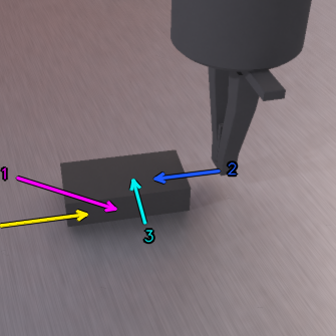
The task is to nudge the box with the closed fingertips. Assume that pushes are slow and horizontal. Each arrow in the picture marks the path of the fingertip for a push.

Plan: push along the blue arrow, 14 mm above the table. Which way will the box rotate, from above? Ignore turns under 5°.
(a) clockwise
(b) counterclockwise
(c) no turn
c
